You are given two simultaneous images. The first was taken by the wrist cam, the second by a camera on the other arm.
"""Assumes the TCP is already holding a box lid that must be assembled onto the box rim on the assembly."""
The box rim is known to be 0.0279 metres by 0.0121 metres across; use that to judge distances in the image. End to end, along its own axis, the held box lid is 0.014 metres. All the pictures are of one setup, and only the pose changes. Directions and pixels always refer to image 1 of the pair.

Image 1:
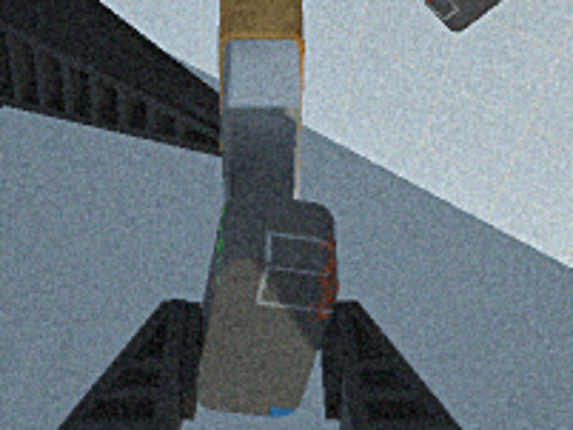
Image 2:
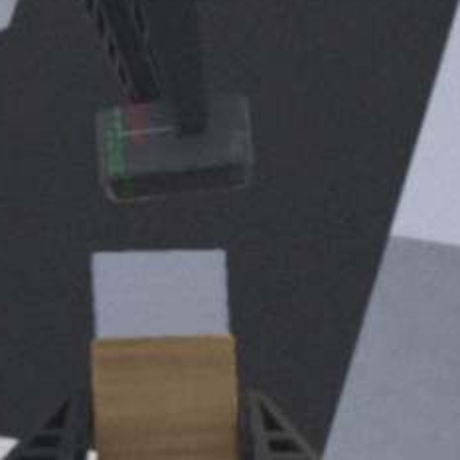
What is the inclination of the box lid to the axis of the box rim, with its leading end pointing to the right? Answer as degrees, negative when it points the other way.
0
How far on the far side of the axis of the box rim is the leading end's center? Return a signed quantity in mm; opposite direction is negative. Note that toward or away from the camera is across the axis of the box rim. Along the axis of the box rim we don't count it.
5
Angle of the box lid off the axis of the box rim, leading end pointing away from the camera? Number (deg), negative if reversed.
2
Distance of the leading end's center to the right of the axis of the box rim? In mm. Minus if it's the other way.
0
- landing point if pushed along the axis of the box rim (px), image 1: [262, 205]

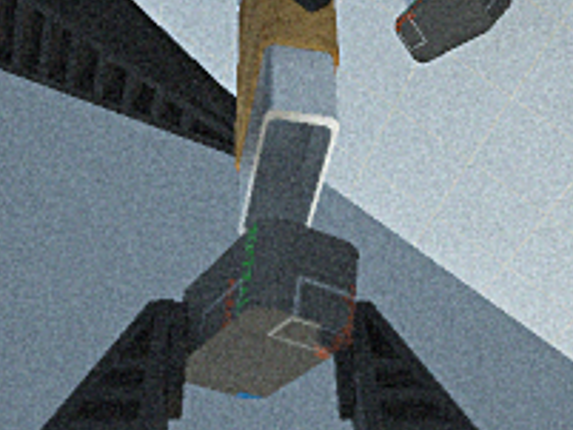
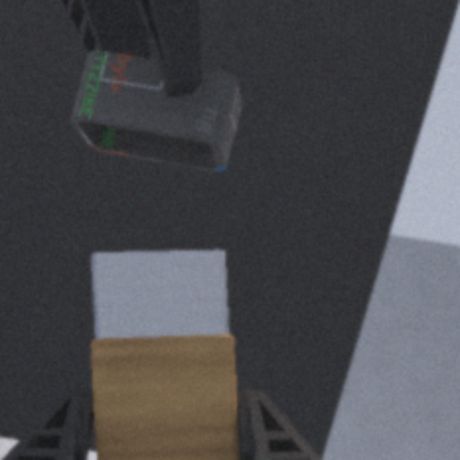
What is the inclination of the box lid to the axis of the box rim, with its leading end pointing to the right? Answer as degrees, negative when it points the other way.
7
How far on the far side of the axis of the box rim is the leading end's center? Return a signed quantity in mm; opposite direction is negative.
-2
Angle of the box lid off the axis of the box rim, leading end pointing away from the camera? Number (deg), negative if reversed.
-16
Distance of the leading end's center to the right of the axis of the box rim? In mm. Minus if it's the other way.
-3
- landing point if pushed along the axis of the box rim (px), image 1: [266, 174]

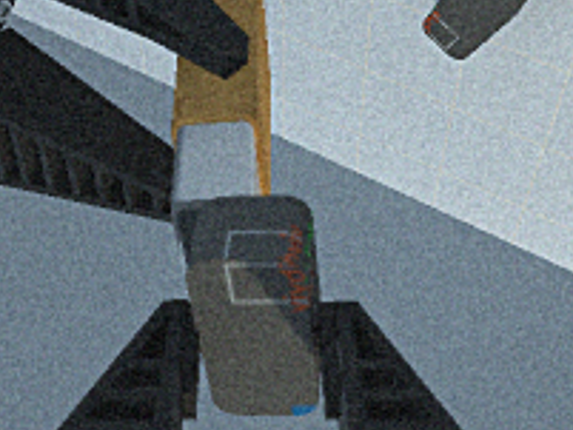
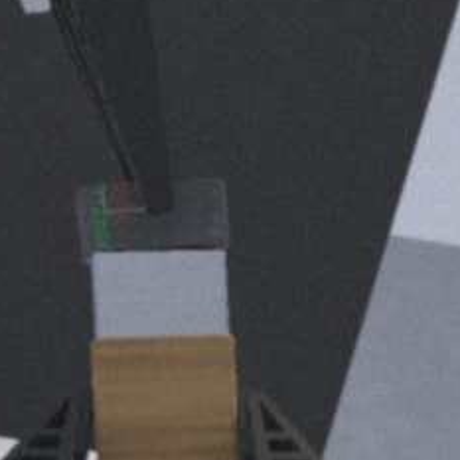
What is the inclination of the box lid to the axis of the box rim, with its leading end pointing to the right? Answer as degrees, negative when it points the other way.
6
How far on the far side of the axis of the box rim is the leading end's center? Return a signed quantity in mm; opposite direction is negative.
-1
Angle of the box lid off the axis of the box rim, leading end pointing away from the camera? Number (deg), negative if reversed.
3
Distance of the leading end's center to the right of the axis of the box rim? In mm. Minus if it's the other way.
7
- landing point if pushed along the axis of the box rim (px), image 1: [265, 265]
